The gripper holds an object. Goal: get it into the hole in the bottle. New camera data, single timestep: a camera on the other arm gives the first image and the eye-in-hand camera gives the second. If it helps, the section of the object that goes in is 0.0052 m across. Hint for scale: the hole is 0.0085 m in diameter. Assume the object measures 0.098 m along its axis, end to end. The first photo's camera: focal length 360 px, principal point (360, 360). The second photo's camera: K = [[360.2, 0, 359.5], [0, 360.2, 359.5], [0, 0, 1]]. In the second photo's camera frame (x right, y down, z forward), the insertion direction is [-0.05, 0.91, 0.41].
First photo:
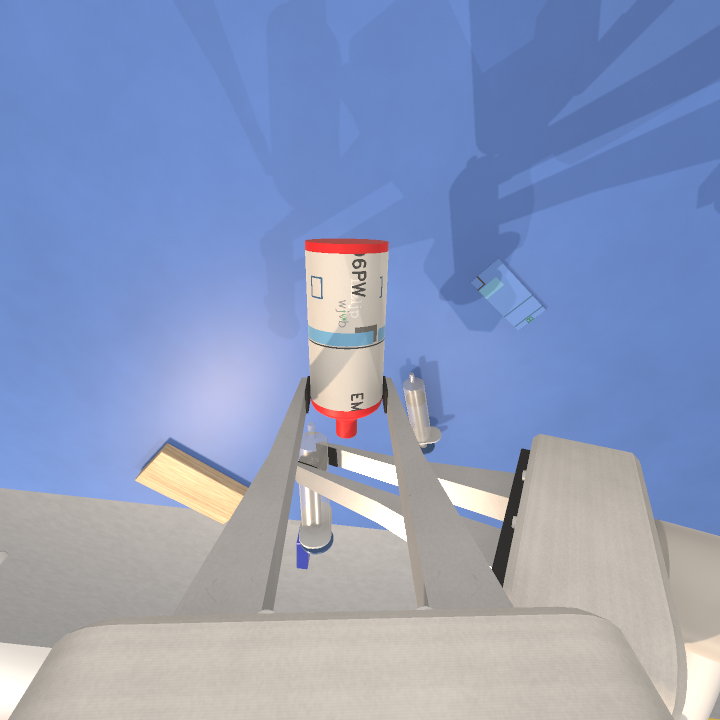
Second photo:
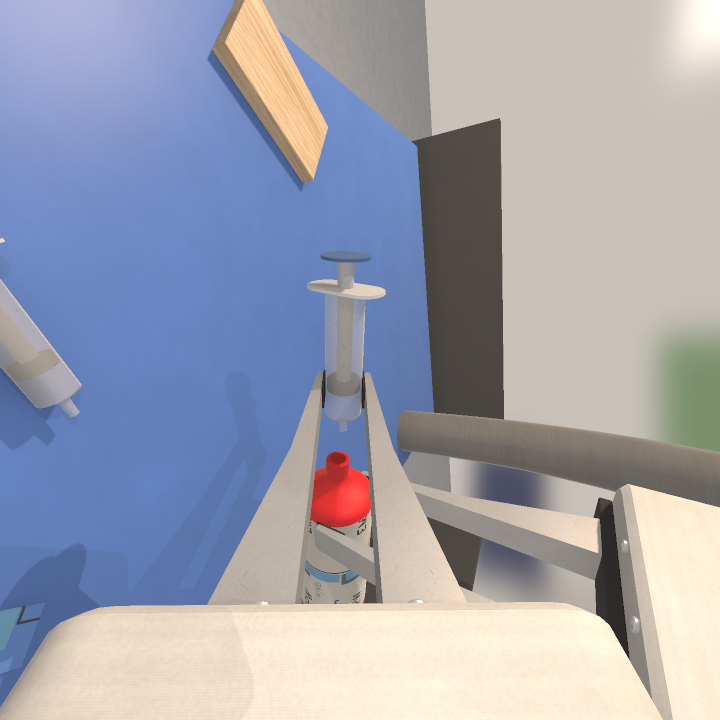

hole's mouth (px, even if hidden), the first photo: (346, 433)
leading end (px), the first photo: (311, 423)
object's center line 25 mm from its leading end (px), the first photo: (312, 457)
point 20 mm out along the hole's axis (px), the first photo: (346, 461)
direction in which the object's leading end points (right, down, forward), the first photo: [0.01, -0.92, -0.39]
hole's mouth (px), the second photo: (338, 458)
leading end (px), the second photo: (342, 429)
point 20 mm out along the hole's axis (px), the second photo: (339, 425)
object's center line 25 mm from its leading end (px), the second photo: (343, 391)
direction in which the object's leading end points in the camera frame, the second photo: [-0.04, 0.91, 0.41]
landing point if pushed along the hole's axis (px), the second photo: (342, 430)
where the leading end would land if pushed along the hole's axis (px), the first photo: (311, 423)

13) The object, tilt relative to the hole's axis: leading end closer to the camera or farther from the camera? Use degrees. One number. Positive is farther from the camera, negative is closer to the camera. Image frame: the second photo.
0

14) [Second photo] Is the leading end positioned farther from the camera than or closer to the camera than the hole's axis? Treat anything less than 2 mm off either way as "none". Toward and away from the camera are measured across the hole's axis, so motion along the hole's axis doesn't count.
farther

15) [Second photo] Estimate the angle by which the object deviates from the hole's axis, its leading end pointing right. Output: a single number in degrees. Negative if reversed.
1
